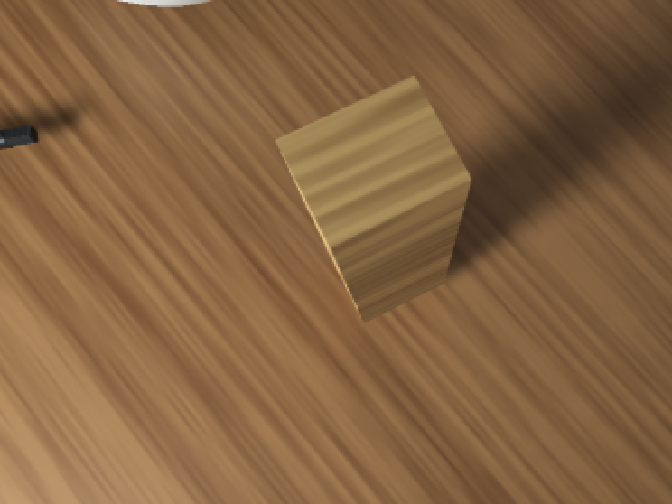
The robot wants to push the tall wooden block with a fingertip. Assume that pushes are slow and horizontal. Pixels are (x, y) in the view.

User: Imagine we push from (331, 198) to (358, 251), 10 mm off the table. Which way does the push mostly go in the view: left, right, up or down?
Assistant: down

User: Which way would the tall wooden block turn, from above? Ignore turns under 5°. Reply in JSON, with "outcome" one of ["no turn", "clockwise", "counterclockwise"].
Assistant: {"outcome": "counterclockwise"}
